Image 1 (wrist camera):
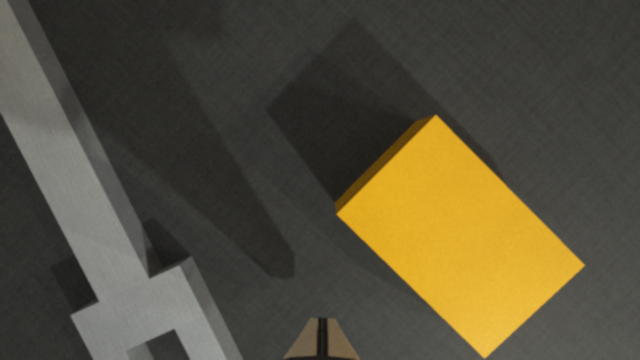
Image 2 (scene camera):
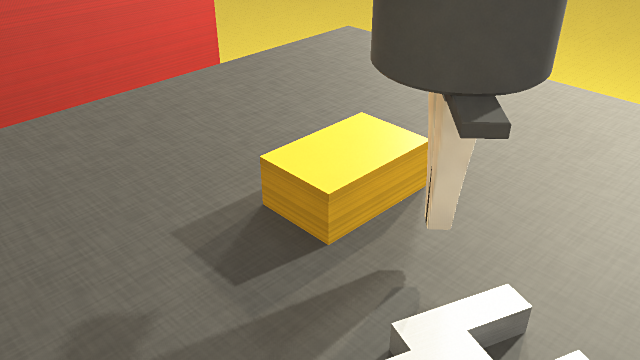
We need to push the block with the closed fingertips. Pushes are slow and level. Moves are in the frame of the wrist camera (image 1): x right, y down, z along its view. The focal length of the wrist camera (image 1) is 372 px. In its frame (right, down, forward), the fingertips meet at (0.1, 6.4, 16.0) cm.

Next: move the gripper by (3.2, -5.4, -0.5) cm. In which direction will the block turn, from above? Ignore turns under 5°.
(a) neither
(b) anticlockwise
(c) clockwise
c

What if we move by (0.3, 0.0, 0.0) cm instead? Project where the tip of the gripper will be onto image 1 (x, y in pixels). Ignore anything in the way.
(328, 330)

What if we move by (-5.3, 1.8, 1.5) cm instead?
(210, 355)
